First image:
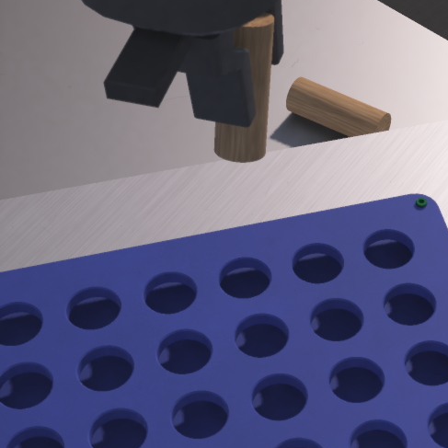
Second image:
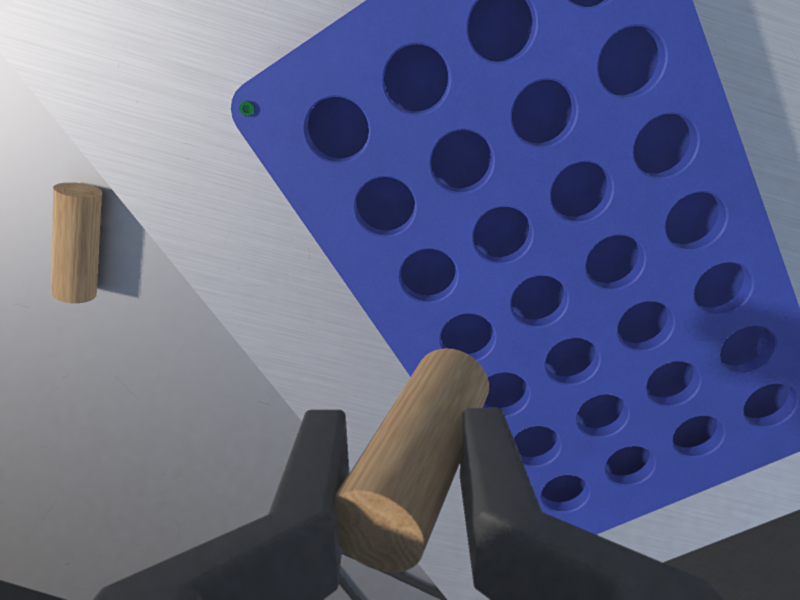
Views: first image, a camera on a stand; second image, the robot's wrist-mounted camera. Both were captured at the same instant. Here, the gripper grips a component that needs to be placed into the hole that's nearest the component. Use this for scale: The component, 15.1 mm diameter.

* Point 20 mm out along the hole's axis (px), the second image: (432, 305)
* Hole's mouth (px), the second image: (428, 276)
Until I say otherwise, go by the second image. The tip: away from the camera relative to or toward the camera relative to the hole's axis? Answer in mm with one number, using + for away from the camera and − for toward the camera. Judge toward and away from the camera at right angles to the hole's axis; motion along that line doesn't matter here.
-3
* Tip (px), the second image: (452, 381)
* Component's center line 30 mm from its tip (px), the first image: (245, 55)
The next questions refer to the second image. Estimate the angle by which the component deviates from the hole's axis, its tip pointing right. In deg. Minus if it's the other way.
+20
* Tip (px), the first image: (239, 151)
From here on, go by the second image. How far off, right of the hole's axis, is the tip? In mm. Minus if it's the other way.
+2
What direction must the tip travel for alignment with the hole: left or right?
Left
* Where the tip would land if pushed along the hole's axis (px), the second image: (435, 267)
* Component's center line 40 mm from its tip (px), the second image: (378, 524)
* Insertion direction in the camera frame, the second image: [0.00, -0.42, 0.91]
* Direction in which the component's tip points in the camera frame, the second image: [0.34, -0.41, 0.85]
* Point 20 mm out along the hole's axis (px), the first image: (241, 237)
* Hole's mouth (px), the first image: (244, 277)
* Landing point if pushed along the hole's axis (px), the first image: (250, 284)
